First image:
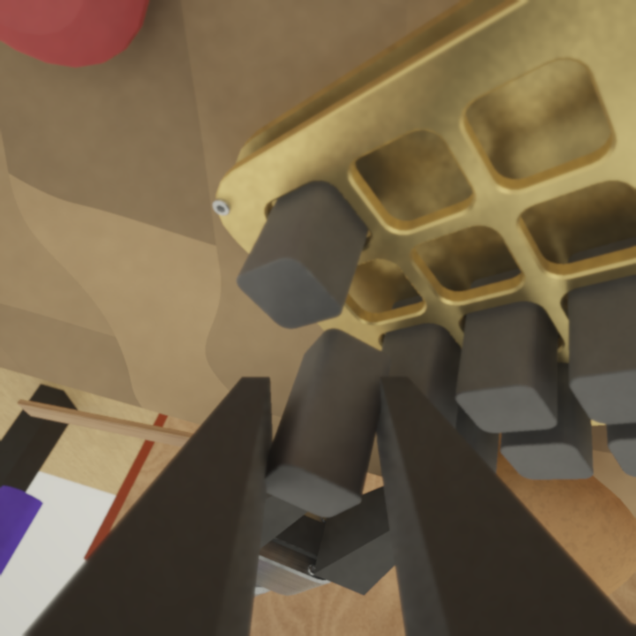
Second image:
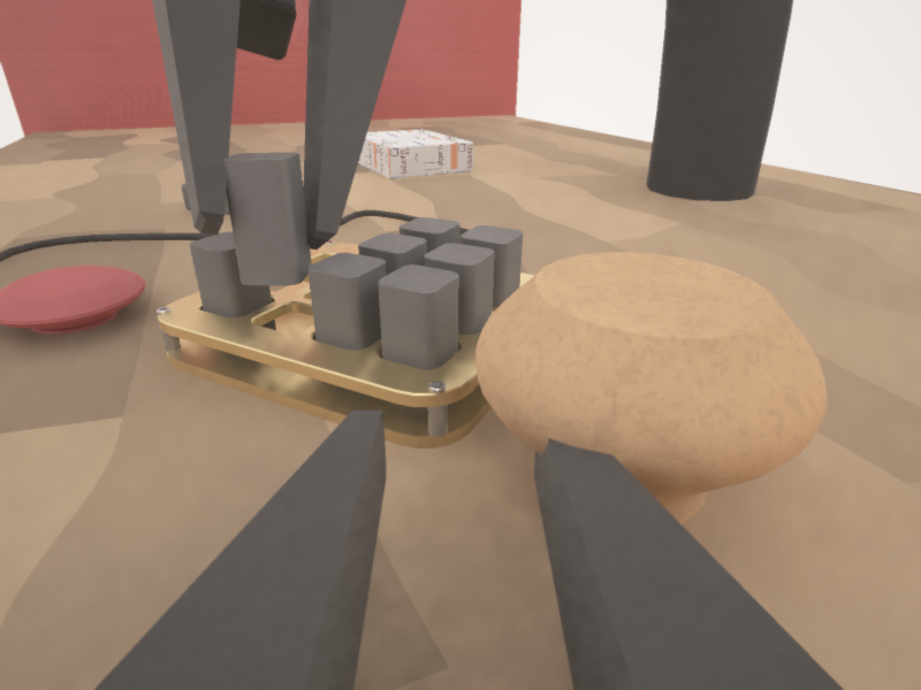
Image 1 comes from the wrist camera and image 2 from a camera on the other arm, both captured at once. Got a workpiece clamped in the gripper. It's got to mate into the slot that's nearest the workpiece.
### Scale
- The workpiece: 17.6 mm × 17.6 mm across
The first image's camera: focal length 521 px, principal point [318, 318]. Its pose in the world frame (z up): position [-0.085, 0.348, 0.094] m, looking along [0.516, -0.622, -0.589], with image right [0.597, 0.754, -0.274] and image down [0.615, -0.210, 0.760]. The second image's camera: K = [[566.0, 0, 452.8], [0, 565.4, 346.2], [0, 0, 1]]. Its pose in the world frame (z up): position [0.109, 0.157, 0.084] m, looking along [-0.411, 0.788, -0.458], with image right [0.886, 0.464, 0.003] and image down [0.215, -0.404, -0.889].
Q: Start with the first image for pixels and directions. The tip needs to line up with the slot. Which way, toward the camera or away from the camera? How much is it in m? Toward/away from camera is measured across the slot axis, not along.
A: Toward, 0.0067 m
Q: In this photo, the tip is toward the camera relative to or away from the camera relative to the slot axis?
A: Away
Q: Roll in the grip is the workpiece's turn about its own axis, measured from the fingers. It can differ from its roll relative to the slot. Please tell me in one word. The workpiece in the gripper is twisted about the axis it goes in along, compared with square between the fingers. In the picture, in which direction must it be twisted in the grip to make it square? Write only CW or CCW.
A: CCW
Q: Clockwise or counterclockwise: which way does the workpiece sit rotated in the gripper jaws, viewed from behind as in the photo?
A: Clockwise
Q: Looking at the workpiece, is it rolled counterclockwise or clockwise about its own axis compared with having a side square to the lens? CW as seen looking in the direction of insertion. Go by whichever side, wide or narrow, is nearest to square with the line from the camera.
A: Clockwise
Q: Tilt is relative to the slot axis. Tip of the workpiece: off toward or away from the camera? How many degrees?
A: Away, 3.1°
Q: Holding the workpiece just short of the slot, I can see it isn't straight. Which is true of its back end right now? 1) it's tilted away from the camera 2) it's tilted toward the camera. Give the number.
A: 2
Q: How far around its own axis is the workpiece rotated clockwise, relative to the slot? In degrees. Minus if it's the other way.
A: -26.5
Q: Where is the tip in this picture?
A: [346, 358]
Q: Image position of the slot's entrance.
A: [375, 294]
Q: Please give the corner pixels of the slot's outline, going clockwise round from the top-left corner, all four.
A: [321, 278], [388, 256], [430, 310], [365, 327]
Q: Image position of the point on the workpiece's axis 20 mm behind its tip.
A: [325, 431]
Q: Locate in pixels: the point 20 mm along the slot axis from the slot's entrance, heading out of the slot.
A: [357, 360]
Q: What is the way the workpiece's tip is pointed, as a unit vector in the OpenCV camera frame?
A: [0.26, -0.73, 0.63]
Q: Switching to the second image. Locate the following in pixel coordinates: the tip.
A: [278, 276]
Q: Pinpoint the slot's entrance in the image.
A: [292, 316]
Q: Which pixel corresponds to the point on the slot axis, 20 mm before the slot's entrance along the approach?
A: [283, 256]
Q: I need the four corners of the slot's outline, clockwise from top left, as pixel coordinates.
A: [246, 321], [289, 300], [335, 311], [294, 334]
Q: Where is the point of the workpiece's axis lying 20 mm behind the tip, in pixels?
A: [268, 208]
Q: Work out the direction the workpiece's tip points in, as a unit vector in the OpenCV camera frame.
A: [0.01, 0.91, 0.41]
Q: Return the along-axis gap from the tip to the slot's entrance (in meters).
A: 0.0160 m
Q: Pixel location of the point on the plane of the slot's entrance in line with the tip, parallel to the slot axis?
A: [285, 325]
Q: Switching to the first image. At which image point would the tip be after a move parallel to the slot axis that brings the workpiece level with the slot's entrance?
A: [361, 308]
